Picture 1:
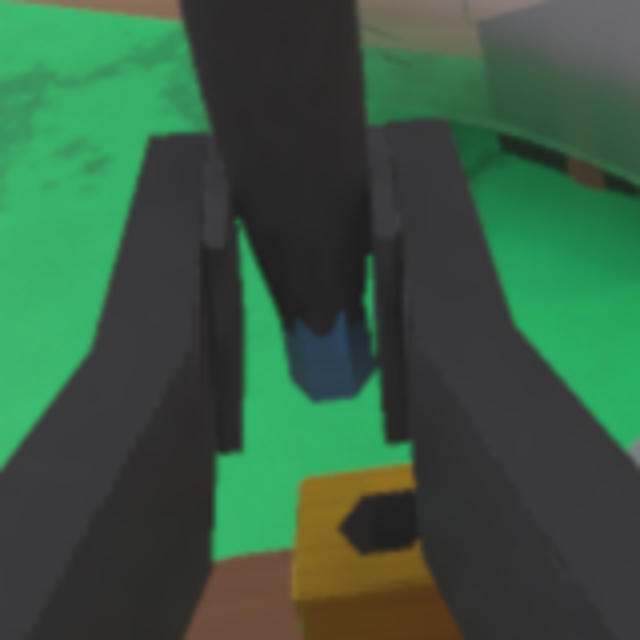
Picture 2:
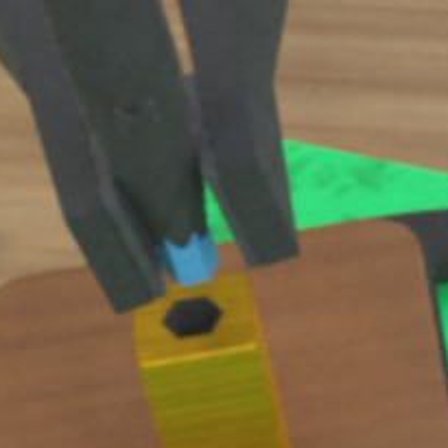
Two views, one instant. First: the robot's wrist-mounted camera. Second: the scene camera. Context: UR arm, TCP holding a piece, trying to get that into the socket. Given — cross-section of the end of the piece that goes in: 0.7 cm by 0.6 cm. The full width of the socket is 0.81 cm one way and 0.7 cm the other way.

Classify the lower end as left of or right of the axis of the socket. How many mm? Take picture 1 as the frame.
left, 1 mm
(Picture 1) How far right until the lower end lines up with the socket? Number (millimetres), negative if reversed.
1
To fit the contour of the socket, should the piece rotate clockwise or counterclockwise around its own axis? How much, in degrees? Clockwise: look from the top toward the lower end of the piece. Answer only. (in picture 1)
clockwise, 3.0°
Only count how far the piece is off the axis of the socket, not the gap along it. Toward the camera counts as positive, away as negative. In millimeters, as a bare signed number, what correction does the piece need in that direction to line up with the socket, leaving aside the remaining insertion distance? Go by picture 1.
4
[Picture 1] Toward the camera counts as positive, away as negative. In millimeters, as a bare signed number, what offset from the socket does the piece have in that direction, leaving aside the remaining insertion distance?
-4
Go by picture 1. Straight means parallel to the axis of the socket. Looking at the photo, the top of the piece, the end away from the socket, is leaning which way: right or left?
right
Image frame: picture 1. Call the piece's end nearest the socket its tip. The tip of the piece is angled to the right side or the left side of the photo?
It is angled to the left side.
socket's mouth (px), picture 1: (386, 521)
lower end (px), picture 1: (334, 378)
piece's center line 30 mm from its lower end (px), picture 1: (275, 44)
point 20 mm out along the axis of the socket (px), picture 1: (337, 314)
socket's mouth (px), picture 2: (192, 317)
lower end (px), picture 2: (192, 267)
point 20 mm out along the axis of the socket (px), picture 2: (160, 201)
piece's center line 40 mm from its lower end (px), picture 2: (106, 18)
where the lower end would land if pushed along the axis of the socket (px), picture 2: (210, 333)
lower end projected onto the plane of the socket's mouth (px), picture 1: (362, 494)
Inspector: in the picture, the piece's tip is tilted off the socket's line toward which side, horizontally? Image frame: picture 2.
Right
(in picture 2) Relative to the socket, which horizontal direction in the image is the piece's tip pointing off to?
Right
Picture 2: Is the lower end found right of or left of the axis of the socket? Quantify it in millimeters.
right, 2 mm
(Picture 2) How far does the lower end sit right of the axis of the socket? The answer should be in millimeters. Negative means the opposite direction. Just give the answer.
2
